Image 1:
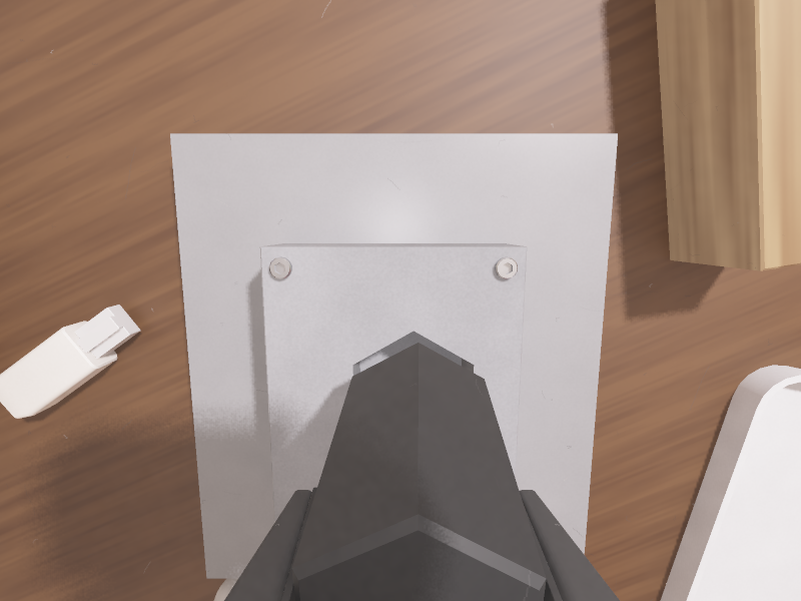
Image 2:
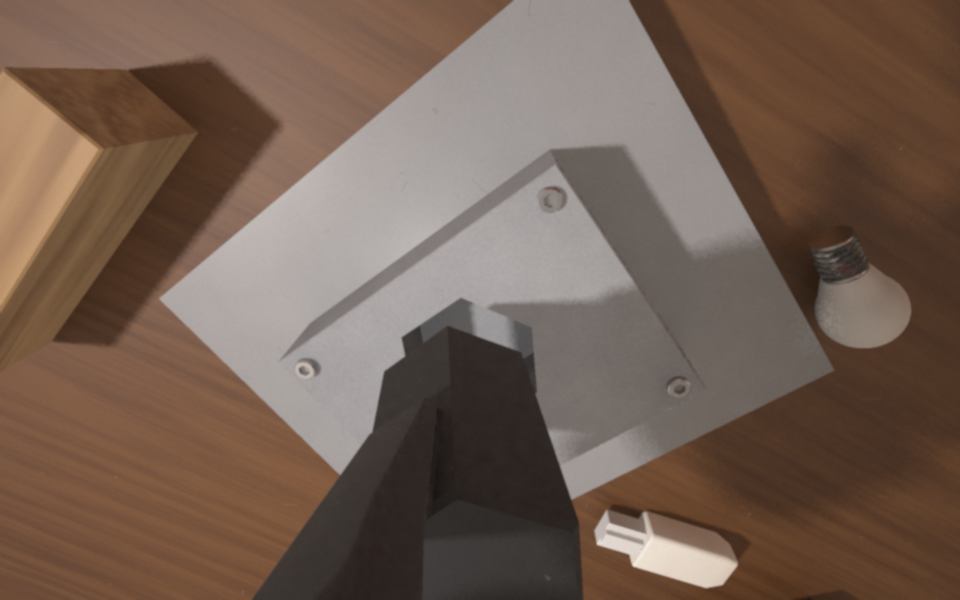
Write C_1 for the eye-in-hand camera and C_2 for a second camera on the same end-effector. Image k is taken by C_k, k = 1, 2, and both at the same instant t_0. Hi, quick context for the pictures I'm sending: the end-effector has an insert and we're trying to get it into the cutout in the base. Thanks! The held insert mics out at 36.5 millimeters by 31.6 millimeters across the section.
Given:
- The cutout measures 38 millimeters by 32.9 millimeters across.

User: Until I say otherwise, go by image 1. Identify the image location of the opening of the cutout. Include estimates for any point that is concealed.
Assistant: [413, 397]

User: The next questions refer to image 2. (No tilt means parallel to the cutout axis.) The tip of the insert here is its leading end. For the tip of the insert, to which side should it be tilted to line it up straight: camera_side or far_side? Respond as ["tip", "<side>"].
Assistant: ["tip", "camera_side"]

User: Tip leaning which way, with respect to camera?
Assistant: Away from the camera.

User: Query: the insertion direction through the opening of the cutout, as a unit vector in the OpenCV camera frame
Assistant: [0.06, -0.40, 0.92]

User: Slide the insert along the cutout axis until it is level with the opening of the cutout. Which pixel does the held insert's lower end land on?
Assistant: [462, 367]

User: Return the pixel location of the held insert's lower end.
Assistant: [457, 393]

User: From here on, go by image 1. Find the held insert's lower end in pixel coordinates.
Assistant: [417, 408]

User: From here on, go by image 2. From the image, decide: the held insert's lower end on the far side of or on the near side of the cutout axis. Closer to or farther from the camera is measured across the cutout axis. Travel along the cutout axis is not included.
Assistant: far side

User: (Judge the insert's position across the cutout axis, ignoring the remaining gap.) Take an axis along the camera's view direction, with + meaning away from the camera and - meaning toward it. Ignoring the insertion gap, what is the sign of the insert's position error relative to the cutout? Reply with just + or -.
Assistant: +

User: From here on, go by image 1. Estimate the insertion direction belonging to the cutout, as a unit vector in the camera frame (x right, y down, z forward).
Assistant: [0.00, -0.16, 0.99]

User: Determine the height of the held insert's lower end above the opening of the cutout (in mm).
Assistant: 11.8 mm

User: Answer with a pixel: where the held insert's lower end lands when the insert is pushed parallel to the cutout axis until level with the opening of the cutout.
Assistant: [415, 390]

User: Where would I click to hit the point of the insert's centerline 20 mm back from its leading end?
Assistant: [417, 461]

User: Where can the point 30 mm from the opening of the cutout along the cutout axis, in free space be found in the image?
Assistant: [418, 454]

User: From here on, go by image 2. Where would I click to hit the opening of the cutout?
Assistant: [470, 365]

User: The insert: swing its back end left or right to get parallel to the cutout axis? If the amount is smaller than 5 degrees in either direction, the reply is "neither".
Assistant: left
